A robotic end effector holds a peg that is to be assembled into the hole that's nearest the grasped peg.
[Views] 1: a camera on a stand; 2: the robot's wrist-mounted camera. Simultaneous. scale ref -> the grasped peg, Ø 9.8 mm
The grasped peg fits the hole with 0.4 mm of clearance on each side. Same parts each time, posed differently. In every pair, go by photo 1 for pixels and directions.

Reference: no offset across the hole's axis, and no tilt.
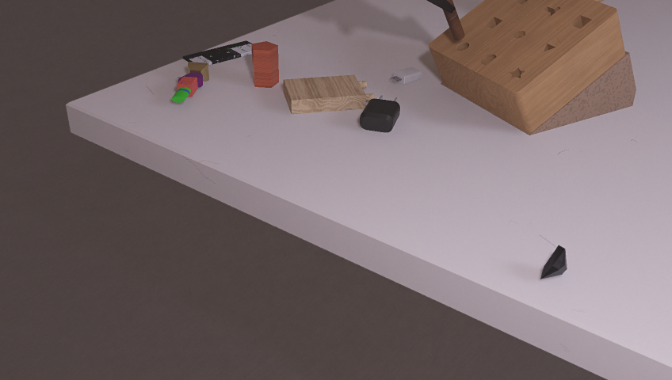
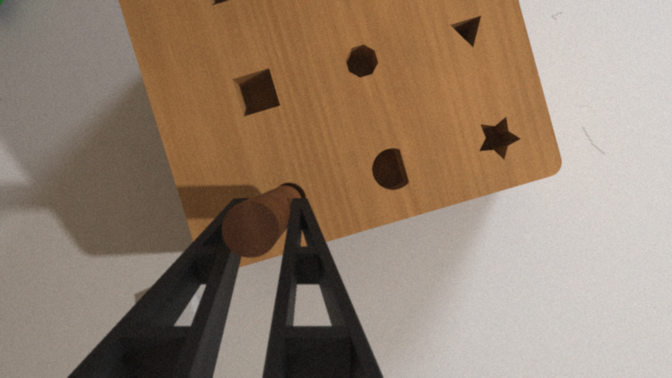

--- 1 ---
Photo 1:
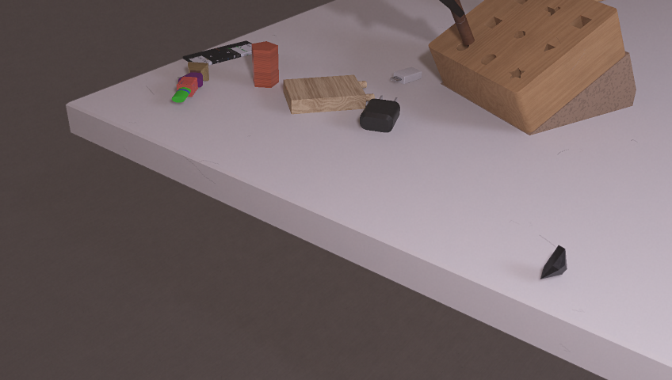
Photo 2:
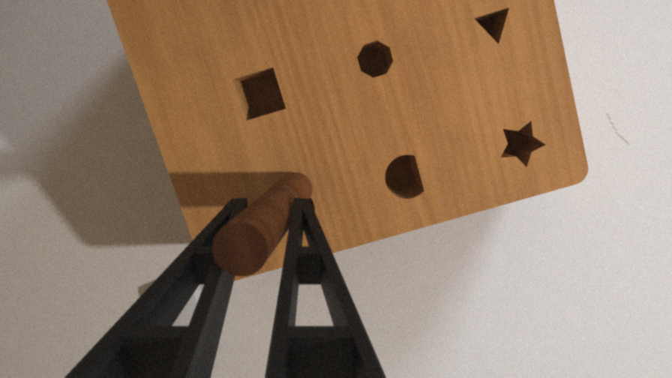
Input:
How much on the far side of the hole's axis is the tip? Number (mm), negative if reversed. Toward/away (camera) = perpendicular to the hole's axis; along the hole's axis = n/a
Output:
1.1
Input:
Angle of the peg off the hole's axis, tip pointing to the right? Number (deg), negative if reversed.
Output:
1
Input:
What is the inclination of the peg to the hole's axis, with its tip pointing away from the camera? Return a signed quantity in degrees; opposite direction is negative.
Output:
-5
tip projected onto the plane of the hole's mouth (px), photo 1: x=469, y=43

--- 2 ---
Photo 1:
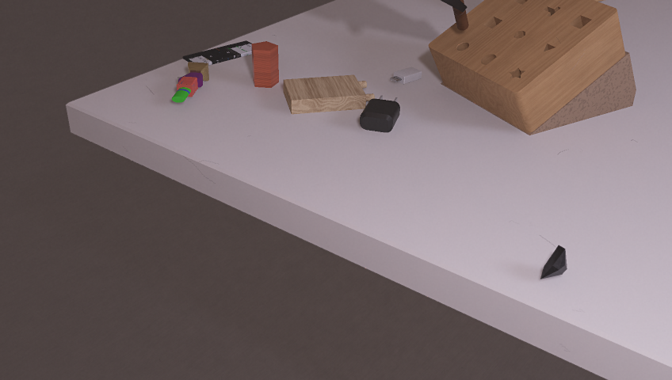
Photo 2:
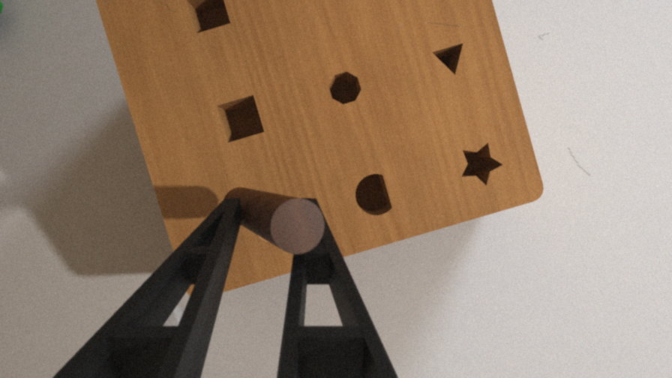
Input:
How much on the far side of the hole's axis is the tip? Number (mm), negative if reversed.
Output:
8.6
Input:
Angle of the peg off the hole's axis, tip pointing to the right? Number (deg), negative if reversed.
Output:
-4
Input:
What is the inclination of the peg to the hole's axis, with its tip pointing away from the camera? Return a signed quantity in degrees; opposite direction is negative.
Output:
20
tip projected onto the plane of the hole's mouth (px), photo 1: x=467, y=38

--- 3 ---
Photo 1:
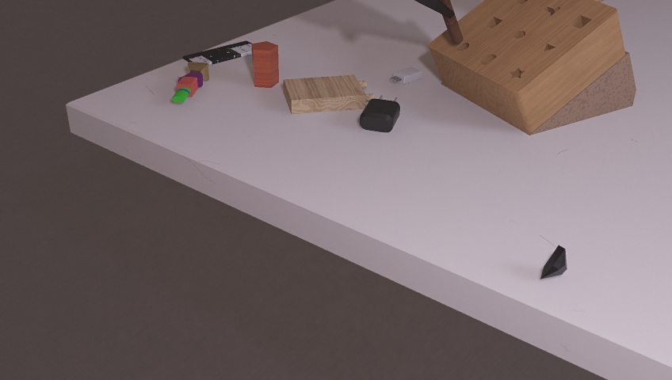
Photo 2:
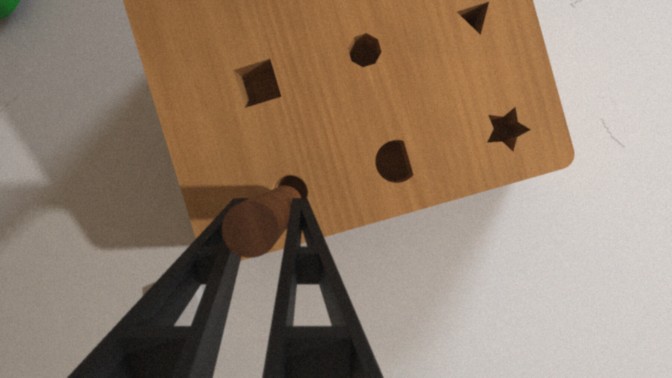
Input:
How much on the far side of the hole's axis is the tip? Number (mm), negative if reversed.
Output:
-0.2
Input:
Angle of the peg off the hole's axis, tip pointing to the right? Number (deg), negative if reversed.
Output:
-1
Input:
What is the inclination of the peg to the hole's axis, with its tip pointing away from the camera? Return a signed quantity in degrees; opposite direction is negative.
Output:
3
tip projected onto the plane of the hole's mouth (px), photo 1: x=460, y=47

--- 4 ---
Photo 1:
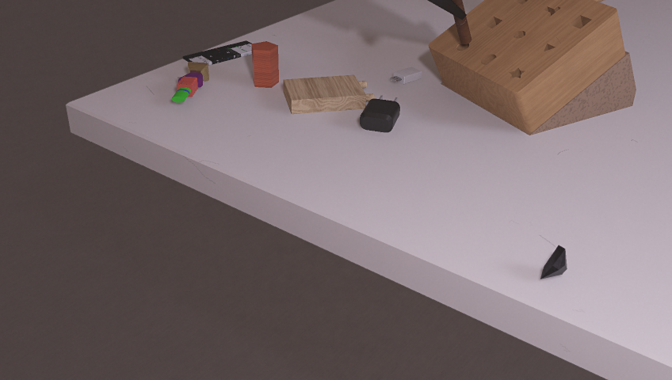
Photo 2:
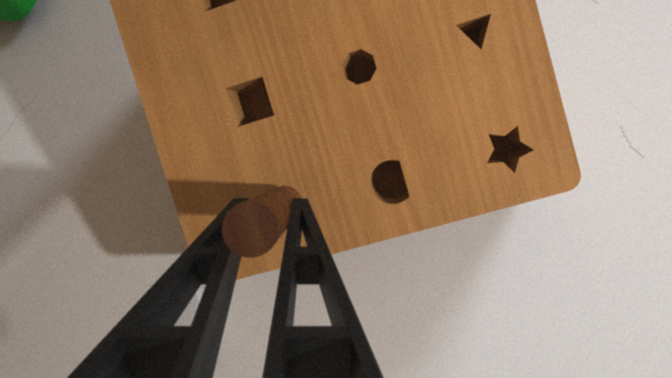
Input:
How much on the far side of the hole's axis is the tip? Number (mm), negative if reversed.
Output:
-0.8
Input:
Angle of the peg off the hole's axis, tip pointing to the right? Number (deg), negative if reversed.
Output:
-4
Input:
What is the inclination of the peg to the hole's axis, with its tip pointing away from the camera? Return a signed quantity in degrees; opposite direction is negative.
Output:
6
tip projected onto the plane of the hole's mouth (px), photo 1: x=467, y=45
